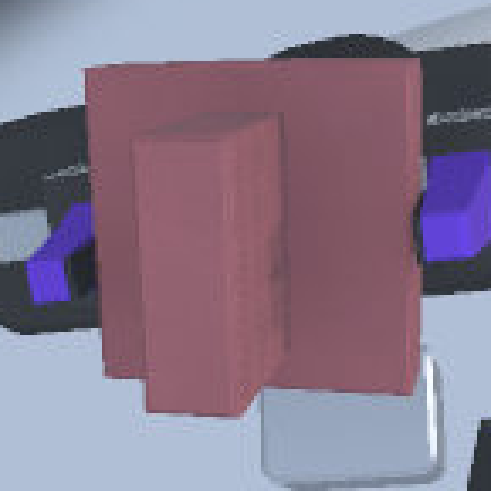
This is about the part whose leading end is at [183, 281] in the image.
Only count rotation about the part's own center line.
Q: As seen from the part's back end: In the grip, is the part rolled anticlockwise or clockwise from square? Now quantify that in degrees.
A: anticlockwise, 8 degrees

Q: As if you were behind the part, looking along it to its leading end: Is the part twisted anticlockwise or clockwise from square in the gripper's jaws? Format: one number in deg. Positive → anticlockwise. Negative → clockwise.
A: 8

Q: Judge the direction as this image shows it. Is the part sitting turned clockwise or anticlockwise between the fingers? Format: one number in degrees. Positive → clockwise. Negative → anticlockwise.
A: 8

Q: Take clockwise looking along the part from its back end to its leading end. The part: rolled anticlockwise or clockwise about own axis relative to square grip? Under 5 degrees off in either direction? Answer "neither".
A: anticlockwise
